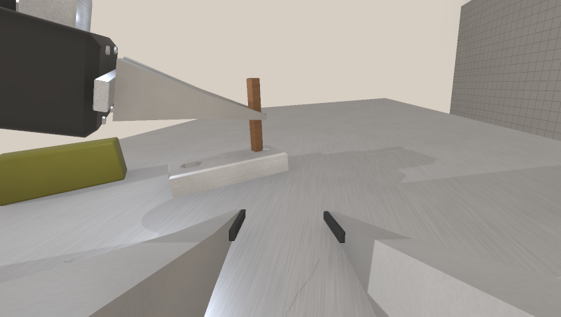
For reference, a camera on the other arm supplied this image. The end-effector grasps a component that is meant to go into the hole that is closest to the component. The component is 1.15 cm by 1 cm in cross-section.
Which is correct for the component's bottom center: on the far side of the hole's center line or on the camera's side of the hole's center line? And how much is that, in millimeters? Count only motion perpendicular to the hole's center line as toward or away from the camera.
Unclear from this view: somewhere between 4.0 mm to the camera's side and 13.0 mm to the far side. A closer look or another angle would help.

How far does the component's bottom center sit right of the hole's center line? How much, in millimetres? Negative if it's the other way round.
-4.2

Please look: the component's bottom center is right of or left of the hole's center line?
left

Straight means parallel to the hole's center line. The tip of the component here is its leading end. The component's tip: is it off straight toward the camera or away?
Away, by 9°.

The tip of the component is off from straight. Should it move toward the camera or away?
toward

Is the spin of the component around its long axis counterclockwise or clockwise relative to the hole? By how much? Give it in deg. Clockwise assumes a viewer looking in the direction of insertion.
Unclear from this view: probably between 25° clockwise and 13° counterclockwise. A closer look or another angle would help.

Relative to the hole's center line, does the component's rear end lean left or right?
right

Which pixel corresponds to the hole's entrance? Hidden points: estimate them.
(261, 150)

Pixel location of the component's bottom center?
(257, 149)

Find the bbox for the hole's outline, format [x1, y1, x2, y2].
[255, 148, 268, 152]

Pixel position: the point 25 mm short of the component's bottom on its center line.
(255, 123)

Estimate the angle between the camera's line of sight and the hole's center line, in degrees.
76

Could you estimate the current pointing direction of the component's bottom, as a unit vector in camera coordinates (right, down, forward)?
[0.01, 0.91, 0.42]

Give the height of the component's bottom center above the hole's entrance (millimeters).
1.0

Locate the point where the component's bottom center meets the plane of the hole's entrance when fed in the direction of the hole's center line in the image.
(257, 150)

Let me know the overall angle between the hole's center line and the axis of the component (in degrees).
10
